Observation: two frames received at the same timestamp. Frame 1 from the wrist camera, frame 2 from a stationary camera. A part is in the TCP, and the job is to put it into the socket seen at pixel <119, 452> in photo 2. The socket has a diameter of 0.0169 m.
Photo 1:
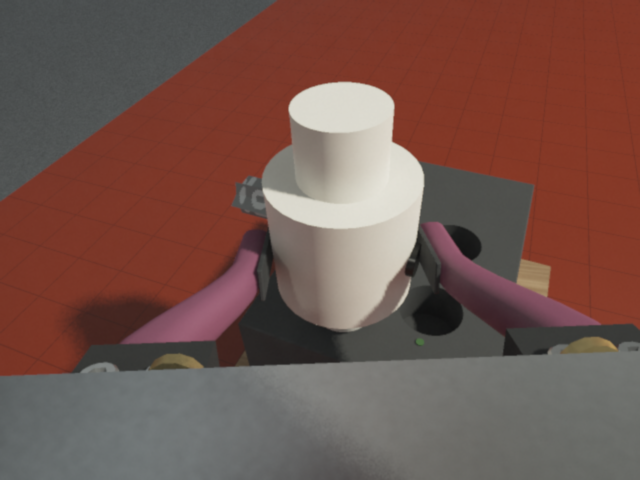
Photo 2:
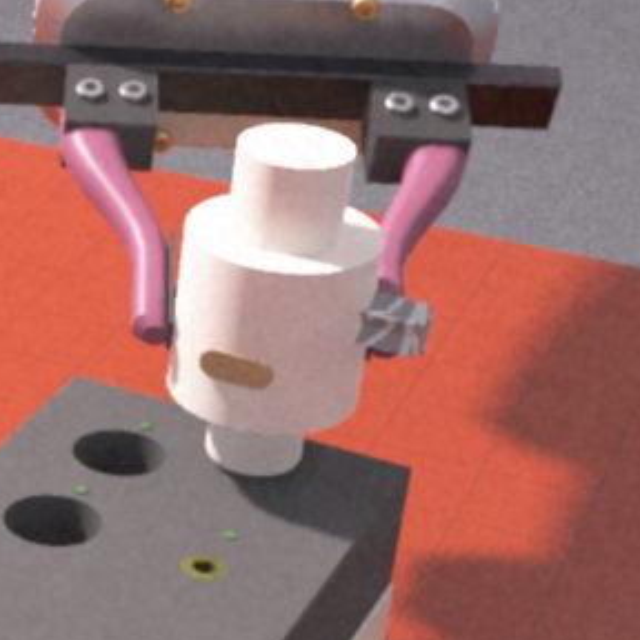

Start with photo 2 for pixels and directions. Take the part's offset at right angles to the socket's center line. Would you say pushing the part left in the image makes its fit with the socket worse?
No
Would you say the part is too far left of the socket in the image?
No
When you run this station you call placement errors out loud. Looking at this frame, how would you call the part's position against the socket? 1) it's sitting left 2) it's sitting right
2
